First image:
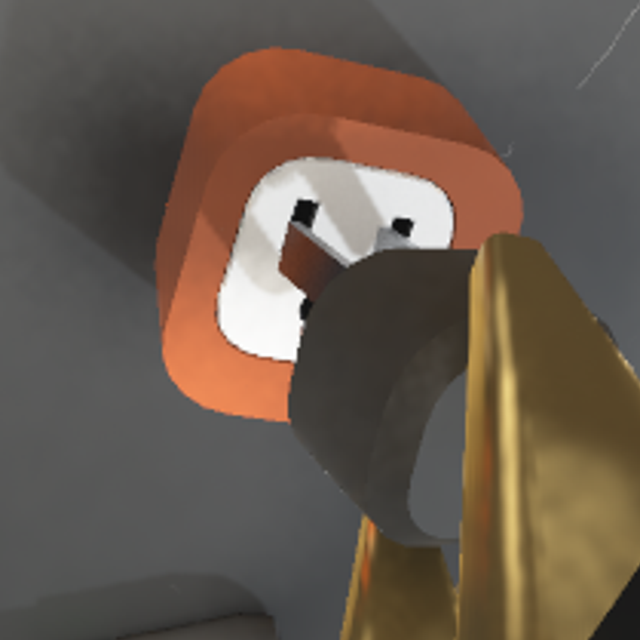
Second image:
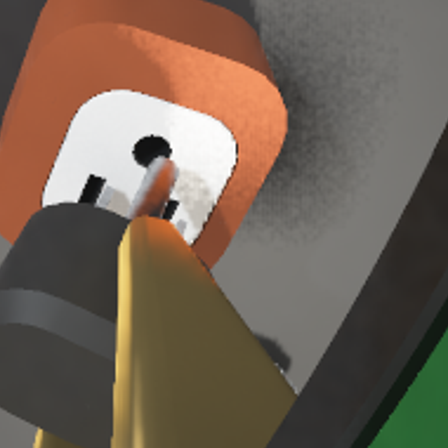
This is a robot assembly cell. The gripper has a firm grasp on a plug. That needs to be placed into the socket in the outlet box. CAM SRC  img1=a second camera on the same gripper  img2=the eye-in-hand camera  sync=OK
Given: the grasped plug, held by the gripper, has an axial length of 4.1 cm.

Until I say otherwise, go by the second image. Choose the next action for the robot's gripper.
Swing the plug's tail end 18° right and 4° towards the camera, pivoting on its leading end. Move the plug 2.1 mm left. Then guide it straight in.
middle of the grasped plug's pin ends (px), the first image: (324,285)
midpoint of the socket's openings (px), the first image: (336,270)
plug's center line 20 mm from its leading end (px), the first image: (407,355)
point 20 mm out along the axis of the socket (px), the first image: (368,362)
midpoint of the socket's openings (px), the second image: (138,181)
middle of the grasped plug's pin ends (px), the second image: (152,194)
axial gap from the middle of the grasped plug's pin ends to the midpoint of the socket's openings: 3.3 mm
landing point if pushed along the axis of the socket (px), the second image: (151,182)
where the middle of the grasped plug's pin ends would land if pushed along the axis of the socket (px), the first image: (319,272)
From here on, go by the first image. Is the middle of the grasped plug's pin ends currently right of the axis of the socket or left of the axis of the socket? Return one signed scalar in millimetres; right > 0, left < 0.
-2.0
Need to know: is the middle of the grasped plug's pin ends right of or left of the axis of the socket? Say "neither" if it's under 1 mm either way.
left
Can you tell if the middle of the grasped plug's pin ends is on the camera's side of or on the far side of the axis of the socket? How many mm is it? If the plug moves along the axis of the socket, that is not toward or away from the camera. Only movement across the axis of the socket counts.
0.6 mm to the camera's side
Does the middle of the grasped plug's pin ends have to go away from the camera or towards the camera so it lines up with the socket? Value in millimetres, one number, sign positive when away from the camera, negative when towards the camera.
0.6
